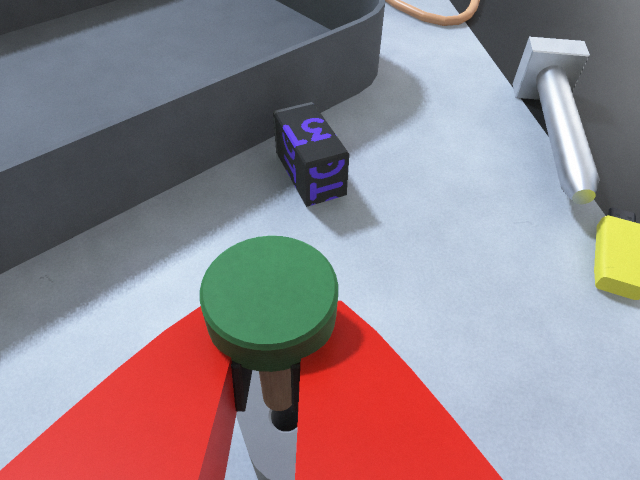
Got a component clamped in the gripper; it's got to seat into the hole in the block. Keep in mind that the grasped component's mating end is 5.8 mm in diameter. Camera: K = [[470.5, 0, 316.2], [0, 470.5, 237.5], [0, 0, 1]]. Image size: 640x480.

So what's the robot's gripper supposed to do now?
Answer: Shift the component 0.8 mm to the right. Then guide it straight in.
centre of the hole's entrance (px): [286, 414]
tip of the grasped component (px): [279, 394]
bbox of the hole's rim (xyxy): [270, 399, 302, 430]
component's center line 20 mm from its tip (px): [274, 338]
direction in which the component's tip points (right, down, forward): [-0.02, 0.65, 0.76]
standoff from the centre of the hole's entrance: 10.2 mm
